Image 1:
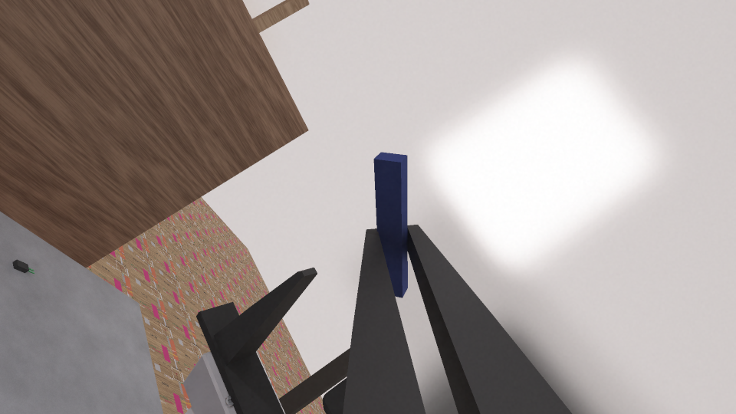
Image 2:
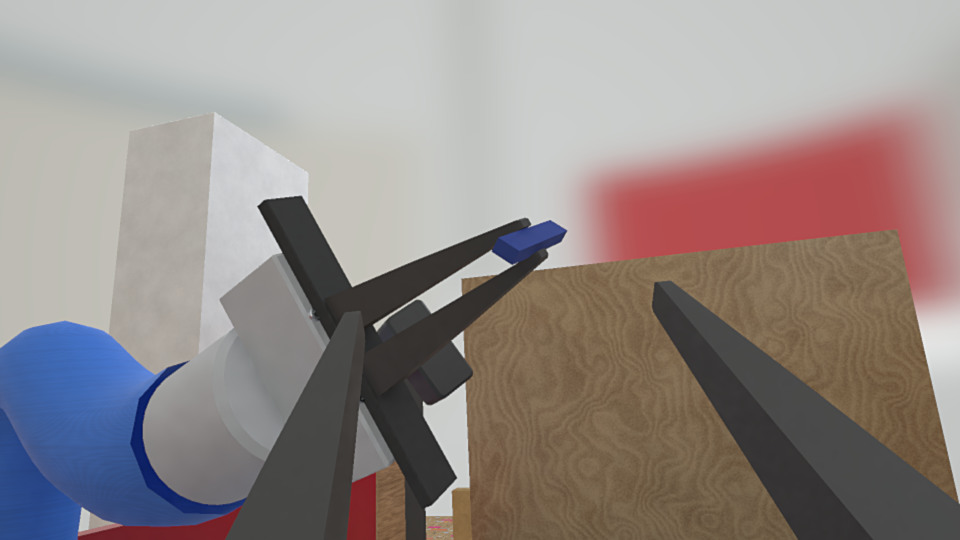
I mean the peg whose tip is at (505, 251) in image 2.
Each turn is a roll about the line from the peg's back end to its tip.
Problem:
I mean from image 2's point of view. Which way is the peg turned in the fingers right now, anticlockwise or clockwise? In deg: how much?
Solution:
Anticlockwise, 30°
